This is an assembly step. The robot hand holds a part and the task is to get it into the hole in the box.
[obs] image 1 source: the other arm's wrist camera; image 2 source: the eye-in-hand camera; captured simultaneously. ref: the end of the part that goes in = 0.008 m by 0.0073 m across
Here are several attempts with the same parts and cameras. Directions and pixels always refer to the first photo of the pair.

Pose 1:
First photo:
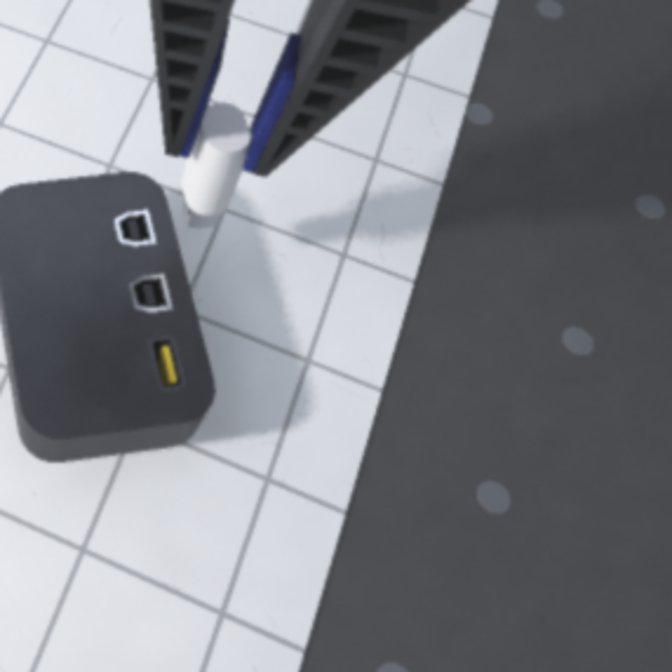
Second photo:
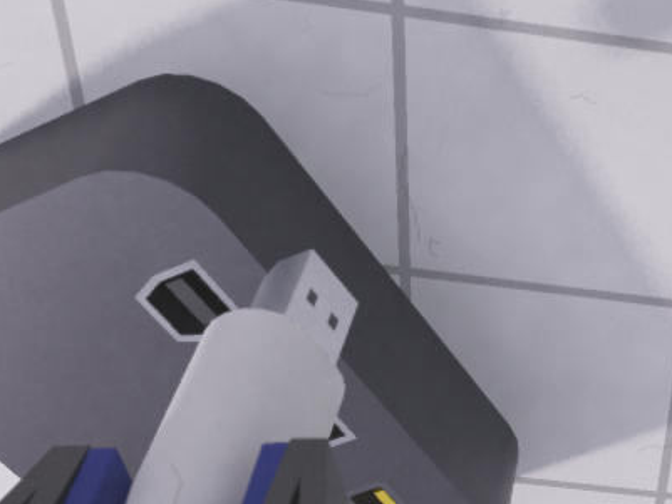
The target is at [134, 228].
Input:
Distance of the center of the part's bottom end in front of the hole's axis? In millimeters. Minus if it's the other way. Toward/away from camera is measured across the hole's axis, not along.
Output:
-7.0
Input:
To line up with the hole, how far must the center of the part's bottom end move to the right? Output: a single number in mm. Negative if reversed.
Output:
-15.0
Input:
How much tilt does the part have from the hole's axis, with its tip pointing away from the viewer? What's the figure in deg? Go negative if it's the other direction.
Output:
0.9
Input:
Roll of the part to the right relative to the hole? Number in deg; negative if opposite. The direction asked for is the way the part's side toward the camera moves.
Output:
0.3
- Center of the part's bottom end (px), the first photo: [197, 216]

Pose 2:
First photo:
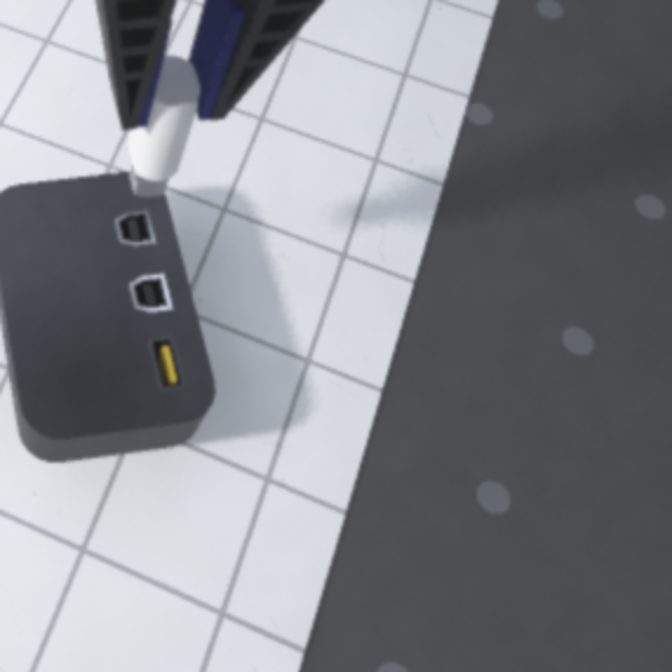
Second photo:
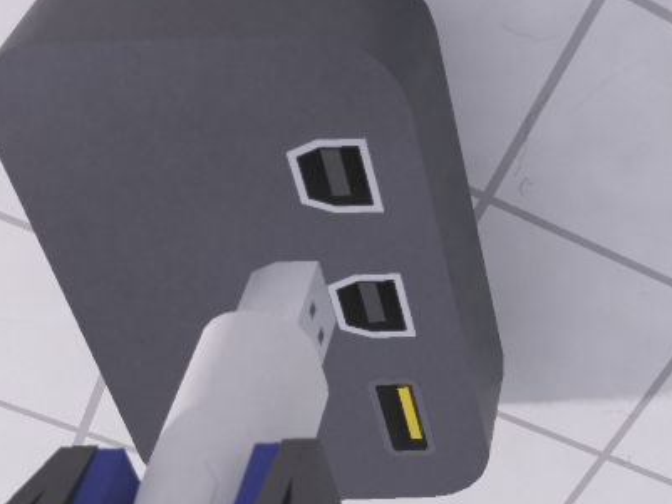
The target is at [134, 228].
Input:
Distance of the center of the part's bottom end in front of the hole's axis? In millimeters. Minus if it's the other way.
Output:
0.0
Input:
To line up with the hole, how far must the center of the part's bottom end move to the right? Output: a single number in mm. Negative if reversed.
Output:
0.0
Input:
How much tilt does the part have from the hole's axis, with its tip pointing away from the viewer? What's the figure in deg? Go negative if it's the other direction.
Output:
0.0
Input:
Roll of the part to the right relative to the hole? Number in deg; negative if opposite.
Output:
0.0
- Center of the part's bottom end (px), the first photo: [146, 183]

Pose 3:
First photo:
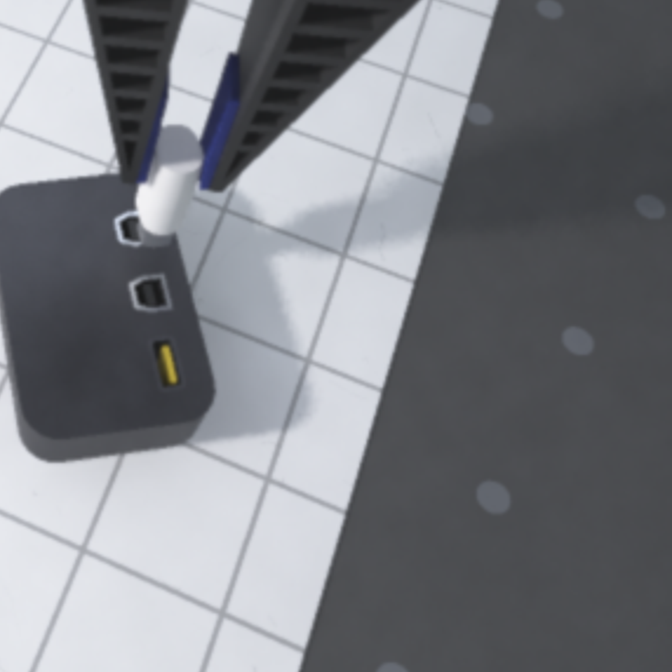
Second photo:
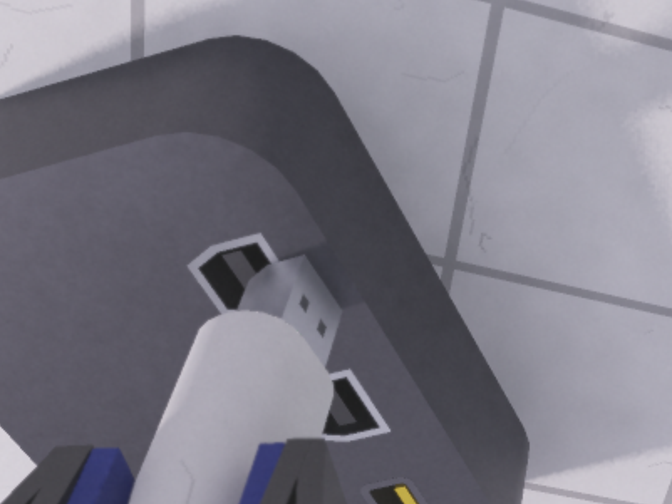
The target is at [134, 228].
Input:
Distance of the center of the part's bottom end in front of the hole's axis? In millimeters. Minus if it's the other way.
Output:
0.4
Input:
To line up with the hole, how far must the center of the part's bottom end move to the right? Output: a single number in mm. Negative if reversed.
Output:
-5.0
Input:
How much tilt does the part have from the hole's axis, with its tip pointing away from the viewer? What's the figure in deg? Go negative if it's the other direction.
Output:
0.0
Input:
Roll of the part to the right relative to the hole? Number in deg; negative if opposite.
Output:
1.3
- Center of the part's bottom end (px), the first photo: [152, 234]

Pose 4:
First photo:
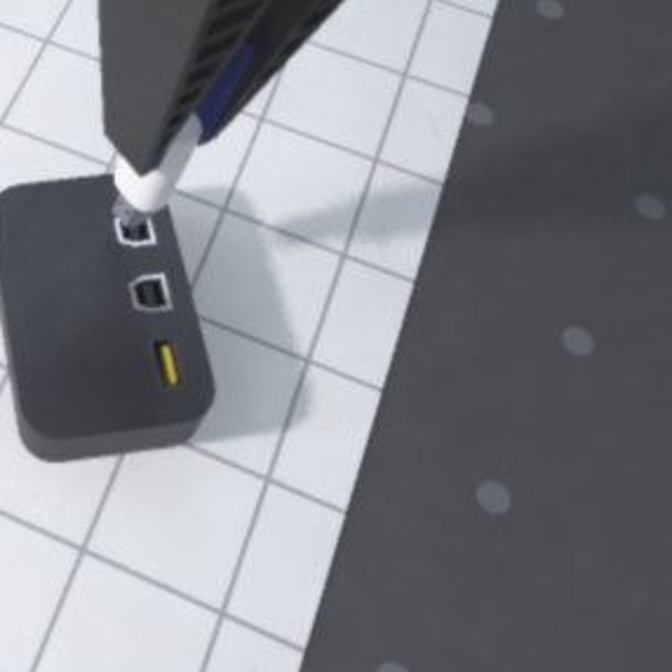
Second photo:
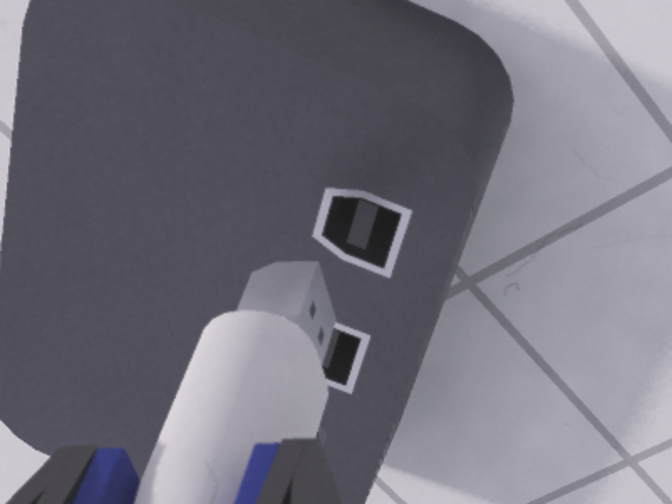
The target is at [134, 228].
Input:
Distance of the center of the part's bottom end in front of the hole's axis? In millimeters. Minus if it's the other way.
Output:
3.2
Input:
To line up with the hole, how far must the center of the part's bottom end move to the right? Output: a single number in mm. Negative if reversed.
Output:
2.2
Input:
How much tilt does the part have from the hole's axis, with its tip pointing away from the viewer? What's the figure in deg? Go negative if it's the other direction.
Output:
-2.3
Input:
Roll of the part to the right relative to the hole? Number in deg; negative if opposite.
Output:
25.6
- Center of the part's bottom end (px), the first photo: [129, 213]

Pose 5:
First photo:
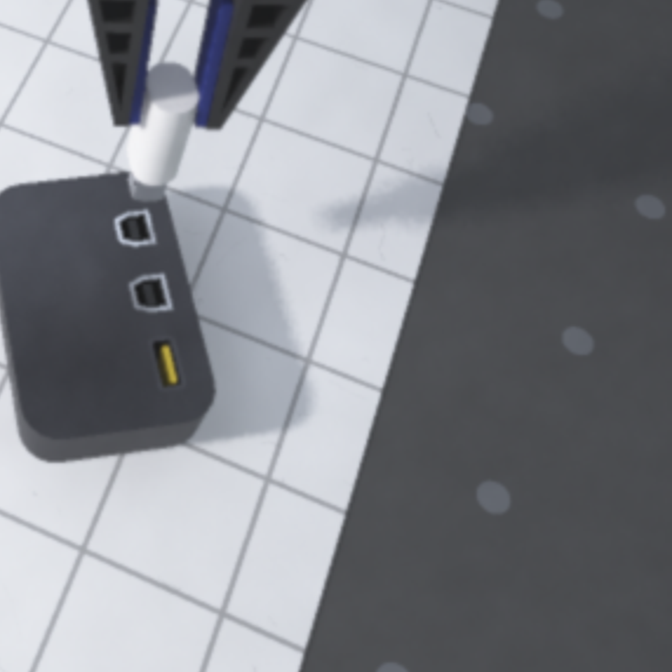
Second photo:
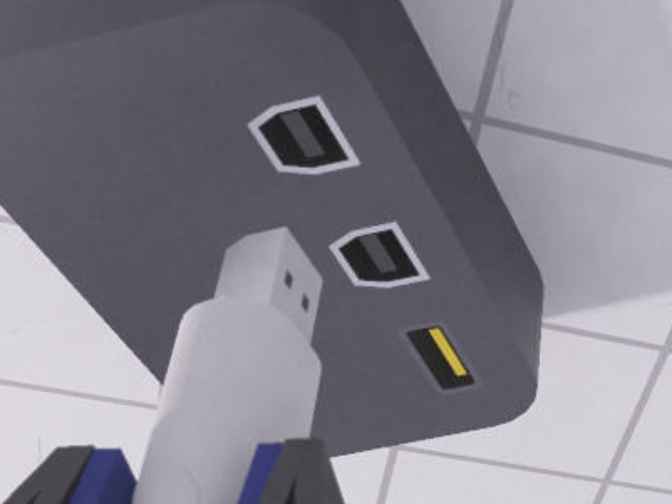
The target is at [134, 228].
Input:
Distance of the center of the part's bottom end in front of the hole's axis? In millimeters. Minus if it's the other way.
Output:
-0.2
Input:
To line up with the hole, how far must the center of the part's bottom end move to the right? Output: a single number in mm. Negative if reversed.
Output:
0.1
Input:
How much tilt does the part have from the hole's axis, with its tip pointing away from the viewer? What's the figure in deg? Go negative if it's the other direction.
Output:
0.0
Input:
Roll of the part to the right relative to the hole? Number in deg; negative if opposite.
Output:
0.0
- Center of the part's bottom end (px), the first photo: [144, 188]
